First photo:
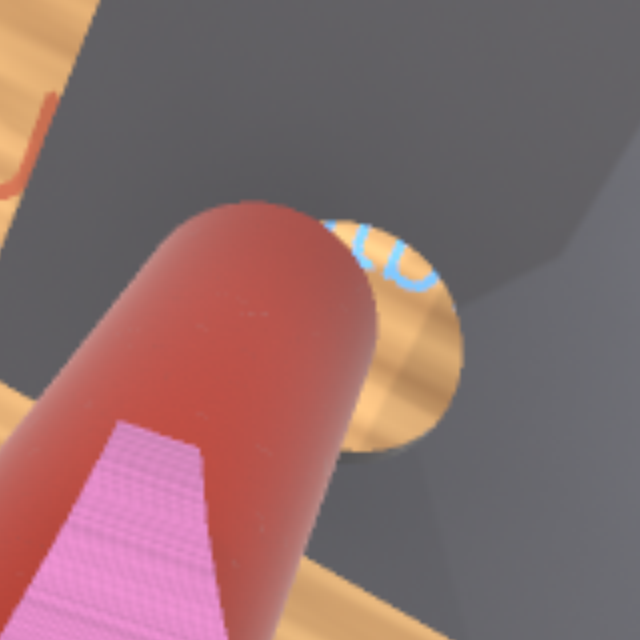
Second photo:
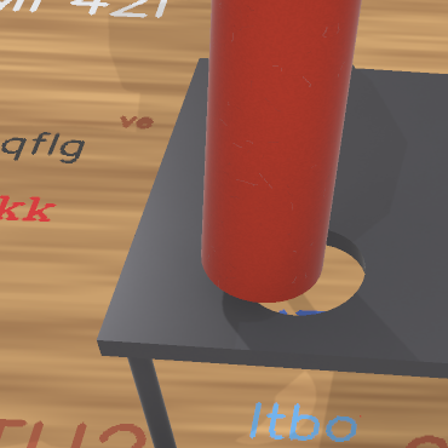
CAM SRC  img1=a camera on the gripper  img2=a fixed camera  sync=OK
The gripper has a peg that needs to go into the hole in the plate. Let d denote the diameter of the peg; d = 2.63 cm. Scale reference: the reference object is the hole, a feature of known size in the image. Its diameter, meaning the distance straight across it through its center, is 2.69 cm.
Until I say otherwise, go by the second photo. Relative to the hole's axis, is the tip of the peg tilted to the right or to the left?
left

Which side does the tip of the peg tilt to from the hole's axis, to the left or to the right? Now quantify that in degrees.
left, 10°

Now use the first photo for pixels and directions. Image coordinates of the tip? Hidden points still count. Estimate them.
(258, 317)

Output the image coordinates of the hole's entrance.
(339, 345)

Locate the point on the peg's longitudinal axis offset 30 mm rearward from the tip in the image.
(208, 408)

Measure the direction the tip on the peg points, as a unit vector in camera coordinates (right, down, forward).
[0.19, -0.37, 0.91]

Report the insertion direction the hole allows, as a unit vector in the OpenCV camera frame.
[0.35, -0.30, 0.89]

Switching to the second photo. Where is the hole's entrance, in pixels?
(304, 270)

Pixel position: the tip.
(262, 264)

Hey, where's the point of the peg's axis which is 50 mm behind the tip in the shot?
(279, 85)

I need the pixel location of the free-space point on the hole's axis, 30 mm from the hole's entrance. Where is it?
(291, 168)

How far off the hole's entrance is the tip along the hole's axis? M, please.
0.002 m

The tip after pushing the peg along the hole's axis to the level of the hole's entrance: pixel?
(263, 270)

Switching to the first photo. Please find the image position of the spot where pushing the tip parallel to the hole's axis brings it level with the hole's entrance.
(264, 313)

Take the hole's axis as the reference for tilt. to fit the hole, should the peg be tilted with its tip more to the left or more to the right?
right

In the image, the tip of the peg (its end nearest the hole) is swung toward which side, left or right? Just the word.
left
